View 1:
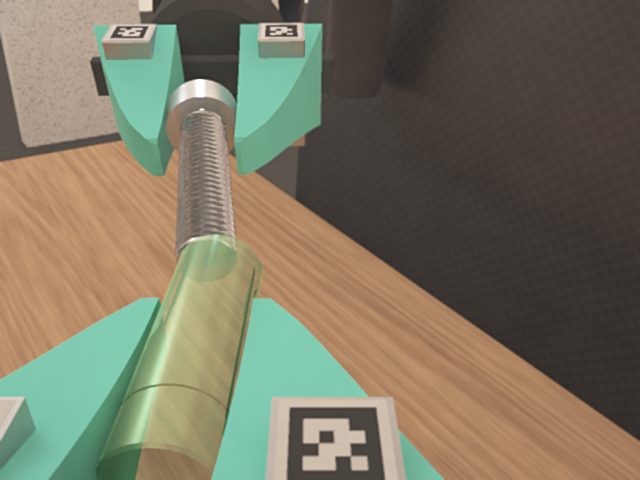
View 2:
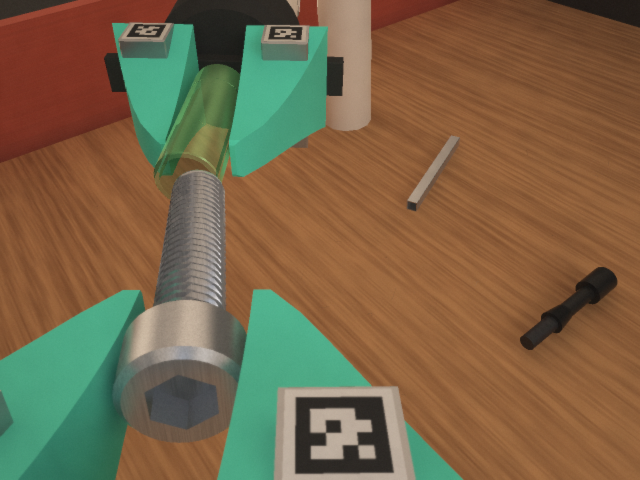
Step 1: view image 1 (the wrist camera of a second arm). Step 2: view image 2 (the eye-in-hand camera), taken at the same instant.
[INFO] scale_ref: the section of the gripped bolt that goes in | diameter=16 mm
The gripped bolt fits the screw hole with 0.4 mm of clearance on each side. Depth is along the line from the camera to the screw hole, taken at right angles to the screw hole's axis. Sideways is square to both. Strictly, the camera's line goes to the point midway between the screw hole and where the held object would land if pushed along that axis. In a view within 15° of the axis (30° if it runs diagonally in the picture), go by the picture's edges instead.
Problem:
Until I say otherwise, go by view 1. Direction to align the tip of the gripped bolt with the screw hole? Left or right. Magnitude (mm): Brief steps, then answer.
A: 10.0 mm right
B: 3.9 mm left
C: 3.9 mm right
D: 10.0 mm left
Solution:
Tip at (206, 261), screw hole at (221, 269)
Gap along the axis ≈ 4.5 mm
Pushed straight in, it lands at (203, 271)
Its miss has a component of 16.1 px left
Scale that way ≈ 4.11 px/mm
Offset = 16.1 / 4.11 = 3.9 mm
=> C
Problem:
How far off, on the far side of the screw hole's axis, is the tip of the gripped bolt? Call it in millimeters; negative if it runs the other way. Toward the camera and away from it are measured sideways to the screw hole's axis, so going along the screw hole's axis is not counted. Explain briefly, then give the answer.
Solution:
View 1: tip at (206, 261), screw hole at (221, 269)
View 2: tip at (198, 192), screw hole at (186, 180)
Let g be the gap along the axis, d the offset away from view 1's camera, and s the offset to the right in view 1
s ≈ -3.9 mm
In view 1 it looks 0.9 mm out along the axis: 0.58 g - 0.81 d - 0.02 s = 0.9
In view 2 it looks 2.0 mm out along the axis: 0.62 g + 0.58 d + 0.53 s = 2.0
Solving: g = 4.5 mm, d = 2.2 mm
=> 2.2
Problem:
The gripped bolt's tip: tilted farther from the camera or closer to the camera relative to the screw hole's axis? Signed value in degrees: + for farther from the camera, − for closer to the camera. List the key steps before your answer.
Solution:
Tip at (206, 261)
50 mm back along its center line: (204, 156)
If it were straight, that would be at (234, 176)
The difference has a component of 12.1 px closer to the camera
At about 2.78 px/mm, that's 12.1 / 2.78 = 4.4 mm
Its rear end leans asin(4.4 / 50) = 5° that way, so its tip points farther from the camera
=> 5
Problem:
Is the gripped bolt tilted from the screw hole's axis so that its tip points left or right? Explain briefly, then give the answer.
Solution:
Tip at (206, 261)
50 mm back along its center line: (204, 156)
If it were straight, that would be at (234, 176)
The difference has a component of 34.1 px left
At about 3.15 px/mm, that's 34.1 / 3.15 = 10.8 mm
Its rear end leans asin(10.8 / 50) = 12° that way, so its tip points right
=> right
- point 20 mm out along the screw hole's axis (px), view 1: (232, 228)
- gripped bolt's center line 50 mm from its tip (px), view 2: (190, 295)
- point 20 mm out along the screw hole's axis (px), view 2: (171, 222)
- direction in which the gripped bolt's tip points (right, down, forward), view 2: [-0.13, -0.53, 0.84]
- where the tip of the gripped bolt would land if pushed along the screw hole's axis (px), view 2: (201, 183)
